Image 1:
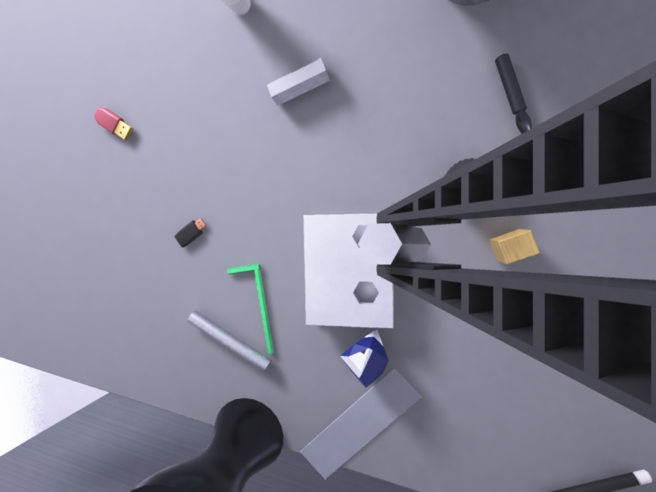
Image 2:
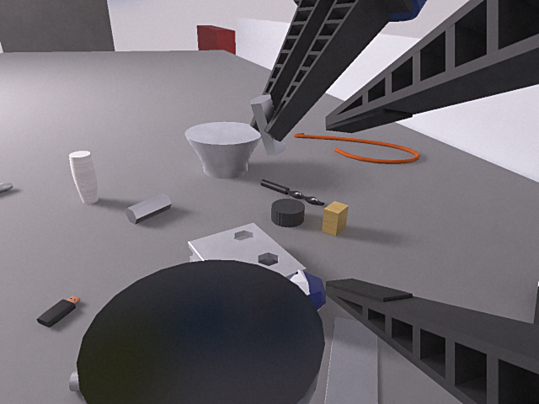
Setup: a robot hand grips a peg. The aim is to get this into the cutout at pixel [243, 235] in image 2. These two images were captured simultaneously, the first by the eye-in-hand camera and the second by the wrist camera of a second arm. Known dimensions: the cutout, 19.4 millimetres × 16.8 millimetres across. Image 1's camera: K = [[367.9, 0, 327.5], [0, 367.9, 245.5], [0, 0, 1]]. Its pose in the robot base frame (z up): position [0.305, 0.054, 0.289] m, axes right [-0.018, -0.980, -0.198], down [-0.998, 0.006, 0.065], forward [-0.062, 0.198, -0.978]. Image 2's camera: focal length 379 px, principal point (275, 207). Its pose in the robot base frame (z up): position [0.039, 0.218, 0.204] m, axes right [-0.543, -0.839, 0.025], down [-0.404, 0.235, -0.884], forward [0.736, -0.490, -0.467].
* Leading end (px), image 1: (412, 244)
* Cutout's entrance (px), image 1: (365, 236)
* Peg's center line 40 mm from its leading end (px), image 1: (384, 244)
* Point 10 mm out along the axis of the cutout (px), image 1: (363, 237)
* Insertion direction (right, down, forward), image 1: [0.20, -0.06, 0.98]
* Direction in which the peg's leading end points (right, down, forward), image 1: [0.49, 0.00, 0.87]
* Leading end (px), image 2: (276, 150)
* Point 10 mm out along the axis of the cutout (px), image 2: (243, 226)
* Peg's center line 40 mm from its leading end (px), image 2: (262, 105)
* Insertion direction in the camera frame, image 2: [-0.03, 0.88, 0.47]
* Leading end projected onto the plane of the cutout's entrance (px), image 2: (274, 227)
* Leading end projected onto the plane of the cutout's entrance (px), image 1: (409, 237)

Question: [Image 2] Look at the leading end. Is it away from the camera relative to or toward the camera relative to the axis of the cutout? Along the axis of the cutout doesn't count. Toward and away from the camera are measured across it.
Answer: Away

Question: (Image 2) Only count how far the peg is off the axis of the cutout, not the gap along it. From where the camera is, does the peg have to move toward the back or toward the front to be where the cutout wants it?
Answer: front

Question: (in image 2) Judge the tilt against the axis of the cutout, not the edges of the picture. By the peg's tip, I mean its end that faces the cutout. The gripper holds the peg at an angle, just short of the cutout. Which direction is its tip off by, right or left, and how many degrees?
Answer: Right, 17 degrees

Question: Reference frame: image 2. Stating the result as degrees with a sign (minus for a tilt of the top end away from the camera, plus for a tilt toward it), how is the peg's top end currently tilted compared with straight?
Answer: +6°

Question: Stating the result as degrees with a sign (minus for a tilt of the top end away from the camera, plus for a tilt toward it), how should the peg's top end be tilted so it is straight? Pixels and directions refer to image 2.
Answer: -6°

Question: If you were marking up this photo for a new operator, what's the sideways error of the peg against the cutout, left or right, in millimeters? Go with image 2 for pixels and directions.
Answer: Right, 27.7 mm

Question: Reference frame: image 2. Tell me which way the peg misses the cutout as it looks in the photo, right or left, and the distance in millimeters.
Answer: Right, 27.7 millimeters

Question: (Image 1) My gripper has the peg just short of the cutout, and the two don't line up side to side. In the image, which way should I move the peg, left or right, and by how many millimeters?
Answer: Left, 31.5 mm

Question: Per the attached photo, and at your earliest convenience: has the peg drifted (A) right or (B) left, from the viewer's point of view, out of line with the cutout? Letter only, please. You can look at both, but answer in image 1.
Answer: A
